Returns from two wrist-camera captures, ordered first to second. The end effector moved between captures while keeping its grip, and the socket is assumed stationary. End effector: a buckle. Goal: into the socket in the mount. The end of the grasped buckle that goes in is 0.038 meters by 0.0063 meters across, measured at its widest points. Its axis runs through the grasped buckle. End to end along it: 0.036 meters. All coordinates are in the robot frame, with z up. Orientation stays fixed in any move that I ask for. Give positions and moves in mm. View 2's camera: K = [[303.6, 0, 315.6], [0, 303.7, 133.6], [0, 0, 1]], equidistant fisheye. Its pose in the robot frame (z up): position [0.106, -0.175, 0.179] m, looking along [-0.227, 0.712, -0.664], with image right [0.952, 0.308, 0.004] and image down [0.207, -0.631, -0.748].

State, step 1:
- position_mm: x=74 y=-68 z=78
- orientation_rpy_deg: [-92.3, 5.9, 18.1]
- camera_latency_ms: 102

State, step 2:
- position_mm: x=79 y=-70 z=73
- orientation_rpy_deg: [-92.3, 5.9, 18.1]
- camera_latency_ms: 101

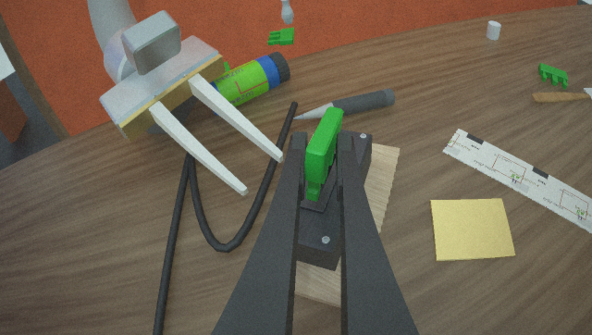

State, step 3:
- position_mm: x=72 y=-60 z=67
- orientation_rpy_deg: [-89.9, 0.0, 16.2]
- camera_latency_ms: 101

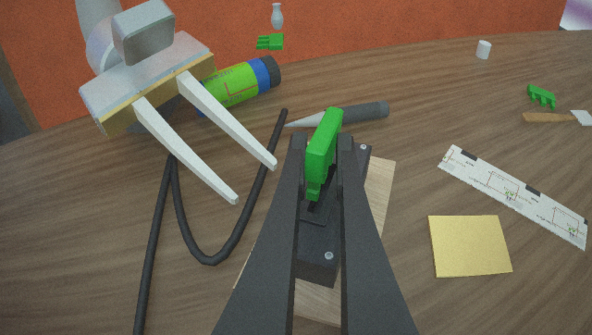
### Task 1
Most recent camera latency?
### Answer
101 ms
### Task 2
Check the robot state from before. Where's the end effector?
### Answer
x=72 y=-60 z=67
